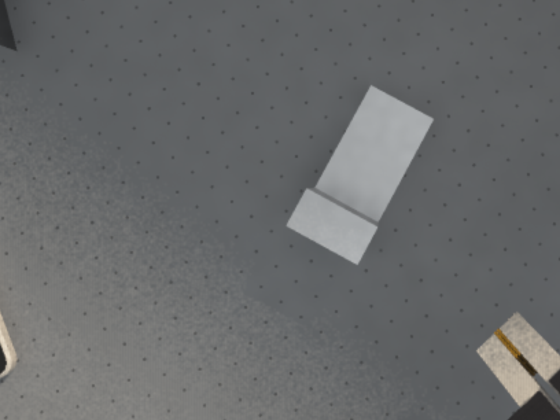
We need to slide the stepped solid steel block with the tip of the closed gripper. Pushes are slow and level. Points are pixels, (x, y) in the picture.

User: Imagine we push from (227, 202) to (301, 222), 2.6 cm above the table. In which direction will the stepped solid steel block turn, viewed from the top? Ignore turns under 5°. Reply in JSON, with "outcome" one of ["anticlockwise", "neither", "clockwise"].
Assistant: {"outcome": "anticlockwise"}
